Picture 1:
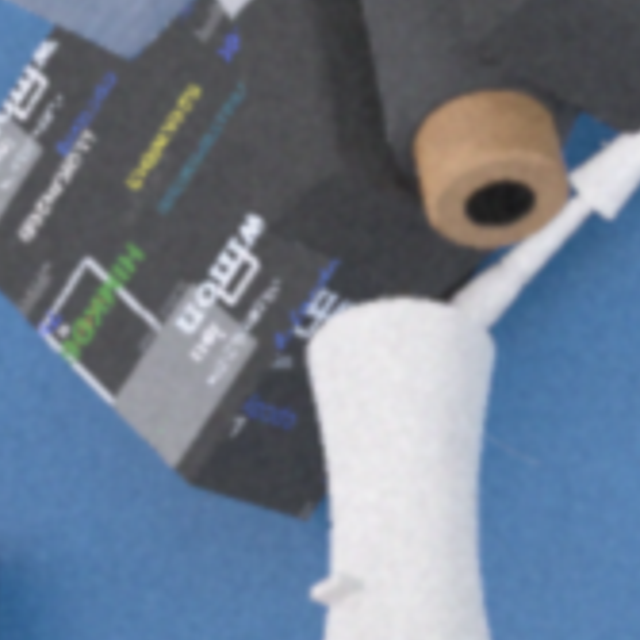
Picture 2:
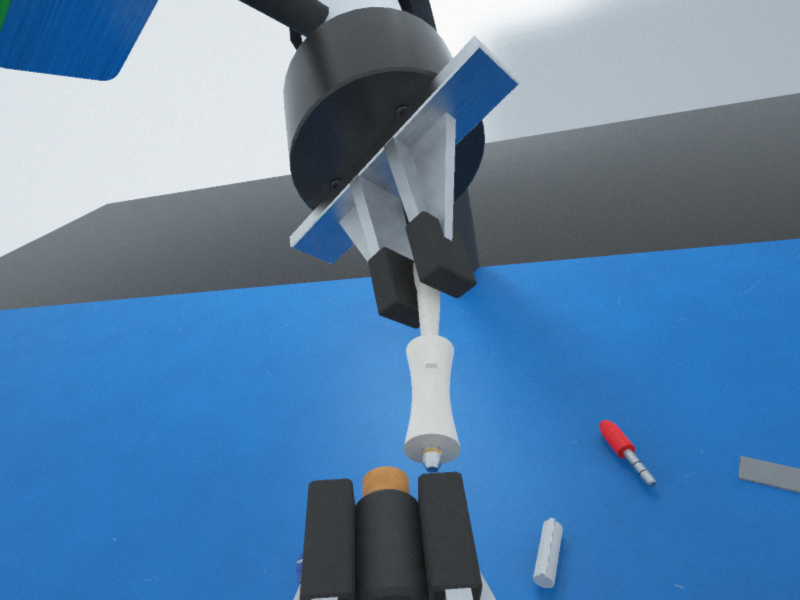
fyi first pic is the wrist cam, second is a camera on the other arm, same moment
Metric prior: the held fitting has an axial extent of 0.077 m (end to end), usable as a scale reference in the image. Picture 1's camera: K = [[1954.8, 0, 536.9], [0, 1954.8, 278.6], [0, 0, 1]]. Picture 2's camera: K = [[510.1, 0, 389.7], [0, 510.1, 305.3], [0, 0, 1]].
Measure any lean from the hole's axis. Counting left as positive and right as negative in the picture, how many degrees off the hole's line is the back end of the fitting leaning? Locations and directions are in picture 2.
-5.9°

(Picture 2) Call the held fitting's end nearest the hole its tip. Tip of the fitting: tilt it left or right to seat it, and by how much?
Right by 5.9°

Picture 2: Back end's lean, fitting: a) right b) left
a

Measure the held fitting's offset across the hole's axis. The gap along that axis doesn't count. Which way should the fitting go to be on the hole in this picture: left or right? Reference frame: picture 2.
left

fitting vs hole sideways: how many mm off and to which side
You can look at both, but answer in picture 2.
9.5 mm, right

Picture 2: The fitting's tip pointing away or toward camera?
away

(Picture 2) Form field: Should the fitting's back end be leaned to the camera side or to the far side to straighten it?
The back end should be leaned 4.5° to the far side.
